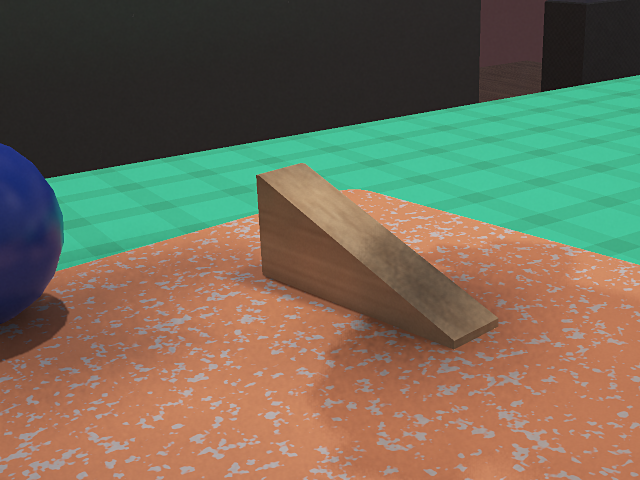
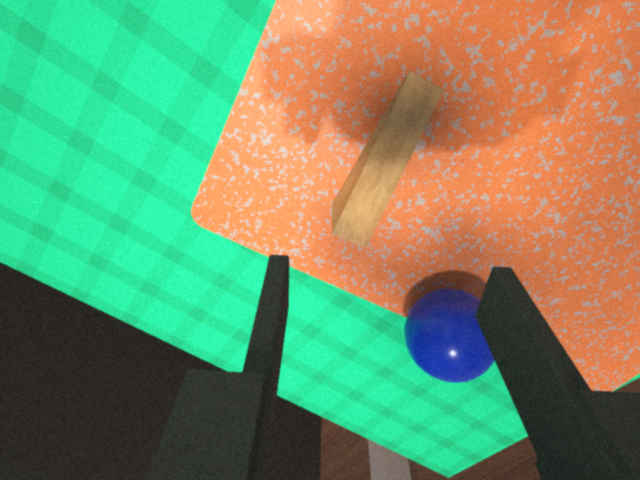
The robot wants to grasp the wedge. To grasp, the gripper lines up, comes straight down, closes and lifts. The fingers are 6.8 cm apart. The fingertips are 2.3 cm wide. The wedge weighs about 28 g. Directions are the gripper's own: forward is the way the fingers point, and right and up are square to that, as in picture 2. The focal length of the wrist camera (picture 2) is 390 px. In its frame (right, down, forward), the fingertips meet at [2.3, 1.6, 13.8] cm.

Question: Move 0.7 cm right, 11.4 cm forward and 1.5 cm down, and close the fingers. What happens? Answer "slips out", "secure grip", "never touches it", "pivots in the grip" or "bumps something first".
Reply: secure grip

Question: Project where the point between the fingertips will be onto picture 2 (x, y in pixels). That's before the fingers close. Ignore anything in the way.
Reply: [372, 187]

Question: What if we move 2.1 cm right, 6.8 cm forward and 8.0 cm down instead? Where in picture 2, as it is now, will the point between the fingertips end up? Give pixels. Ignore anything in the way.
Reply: [388, 318]

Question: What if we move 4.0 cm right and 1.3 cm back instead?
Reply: [510, 315]

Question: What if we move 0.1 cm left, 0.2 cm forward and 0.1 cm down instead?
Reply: [380, 282]

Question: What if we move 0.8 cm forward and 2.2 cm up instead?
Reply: [391, 219]
